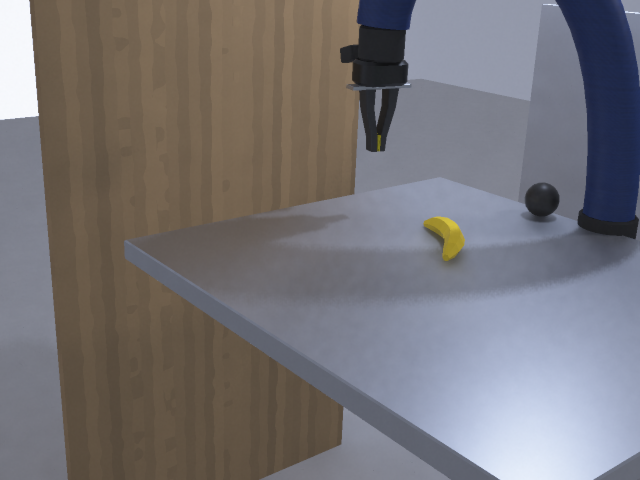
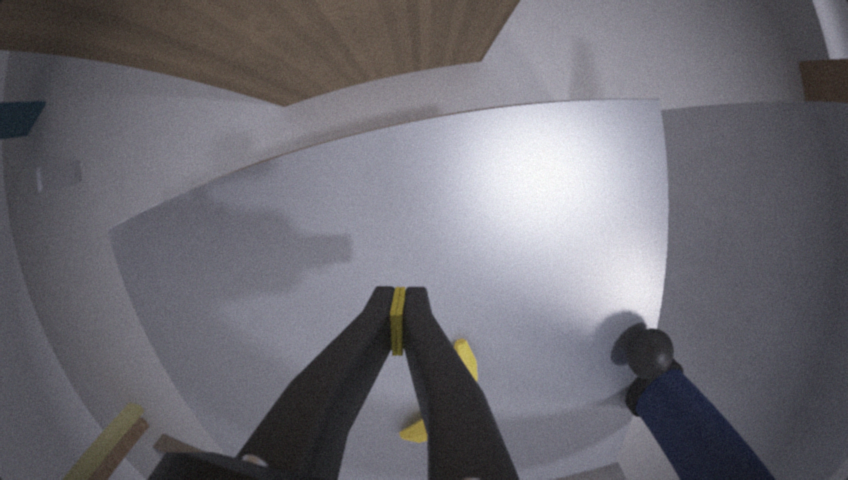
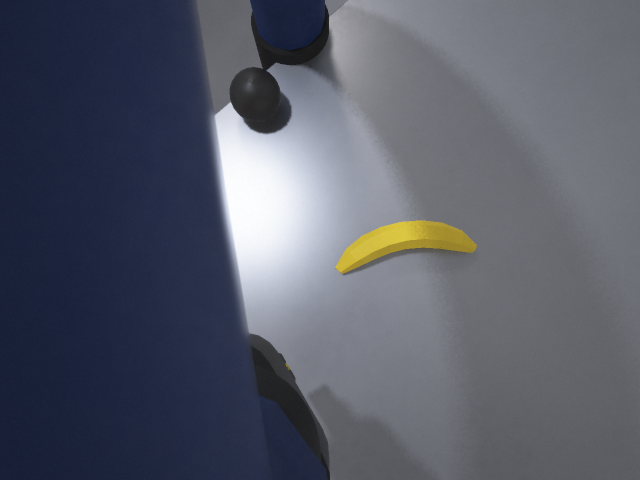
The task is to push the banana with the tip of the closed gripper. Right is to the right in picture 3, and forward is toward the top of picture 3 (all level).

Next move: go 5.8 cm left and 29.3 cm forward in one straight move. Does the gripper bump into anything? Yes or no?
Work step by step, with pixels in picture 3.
Path of the gripper's tip: (277, 372) to (217, 26)
Height above the table: 10.2 cm to 10.2 cm
Nothing is in the way.
Answer: No
